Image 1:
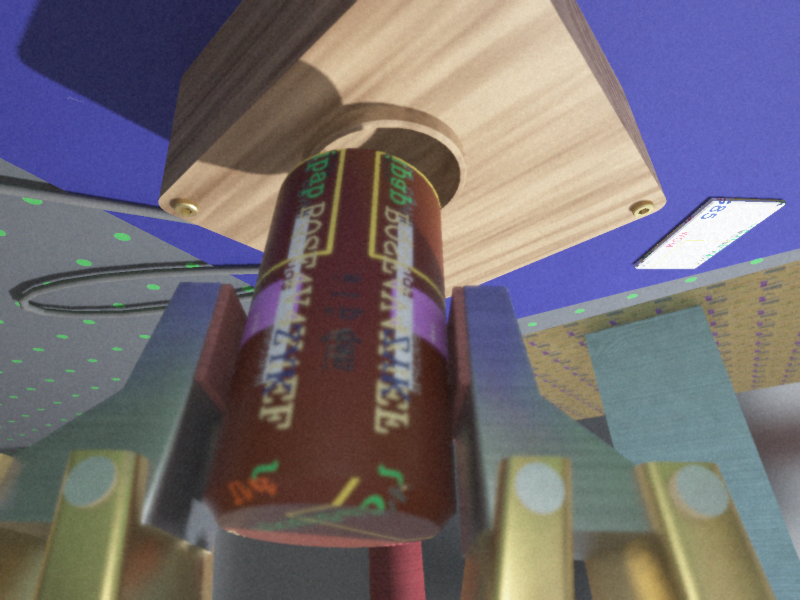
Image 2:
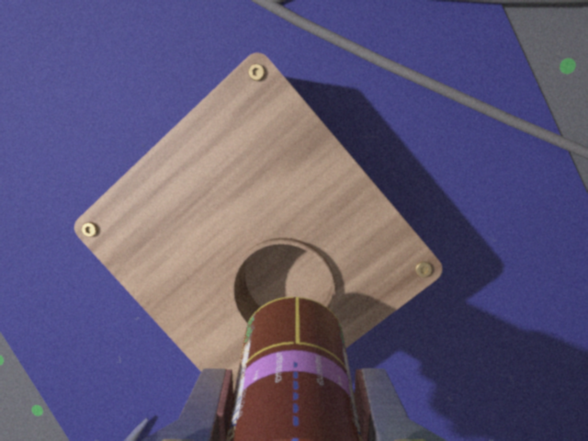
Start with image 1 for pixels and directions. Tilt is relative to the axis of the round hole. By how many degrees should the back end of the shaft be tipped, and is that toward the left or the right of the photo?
5°, toward the right.

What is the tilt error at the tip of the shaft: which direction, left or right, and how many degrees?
Right, 5°

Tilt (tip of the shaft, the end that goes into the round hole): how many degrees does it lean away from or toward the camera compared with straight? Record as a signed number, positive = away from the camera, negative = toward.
11°

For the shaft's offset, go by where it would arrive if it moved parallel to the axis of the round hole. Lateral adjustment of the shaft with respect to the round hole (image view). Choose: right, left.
Right

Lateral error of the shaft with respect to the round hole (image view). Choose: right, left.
Left

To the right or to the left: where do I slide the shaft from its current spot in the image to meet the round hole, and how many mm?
To the right, 5 mm

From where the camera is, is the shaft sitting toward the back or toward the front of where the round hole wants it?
front

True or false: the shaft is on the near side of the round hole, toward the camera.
True
